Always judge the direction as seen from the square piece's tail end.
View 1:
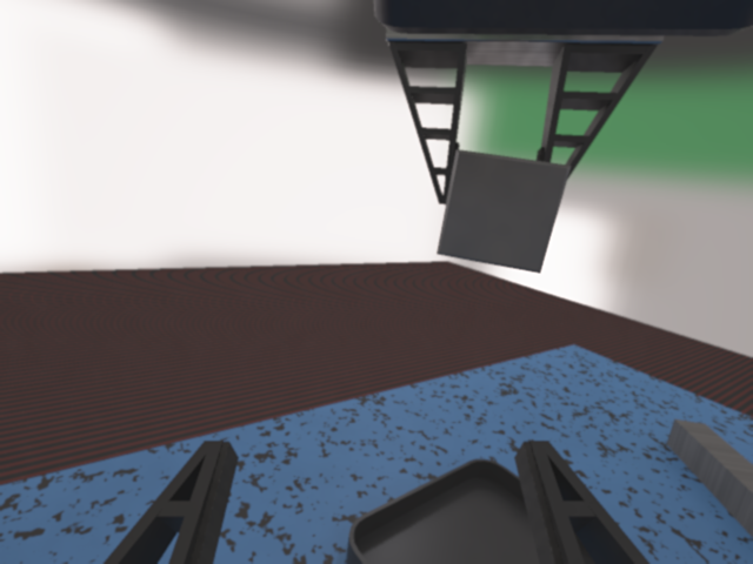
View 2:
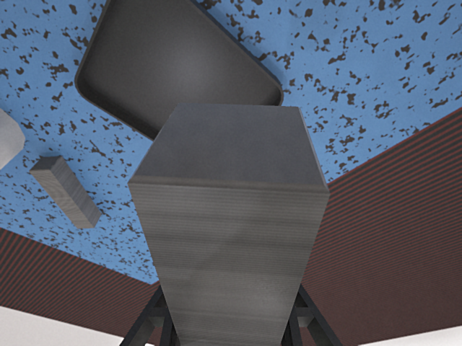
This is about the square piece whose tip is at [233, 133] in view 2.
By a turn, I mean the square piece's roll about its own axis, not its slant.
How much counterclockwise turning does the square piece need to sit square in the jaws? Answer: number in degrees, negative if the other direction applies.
-4.4
